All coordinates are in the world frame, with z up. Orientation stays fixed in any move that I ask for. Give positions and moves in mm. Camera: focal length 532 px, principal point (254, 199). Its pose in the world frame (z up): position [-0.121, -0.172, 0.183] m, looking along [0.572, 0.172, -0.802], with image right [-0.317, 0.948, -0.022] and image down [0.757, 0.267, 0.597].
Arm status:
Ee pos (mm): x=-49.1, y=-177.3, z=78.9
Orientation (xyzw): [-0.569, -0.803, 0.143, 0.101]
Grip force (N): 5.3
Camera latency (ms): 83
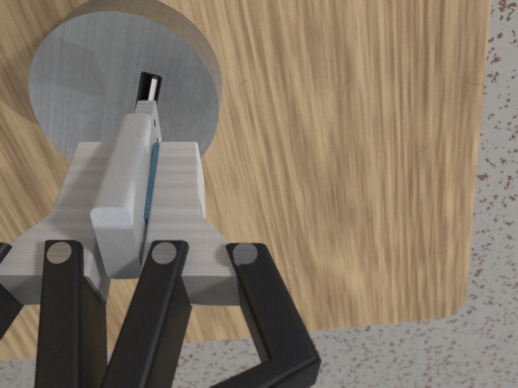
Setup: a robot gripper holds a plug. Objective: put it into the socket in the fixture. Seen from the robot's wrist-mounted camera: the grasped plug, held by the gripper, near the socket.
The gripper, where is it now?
x=-49.1, y=-177.3, z=78.9

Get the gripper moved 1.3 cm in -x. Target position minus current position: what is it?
x=-13.0, y=0.0, z=0.0

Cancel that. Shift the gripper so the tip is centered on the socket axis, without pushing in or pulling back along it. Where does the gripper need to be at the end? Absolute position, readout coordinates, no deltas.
x=-49.5, y=-180.2, z=78.9
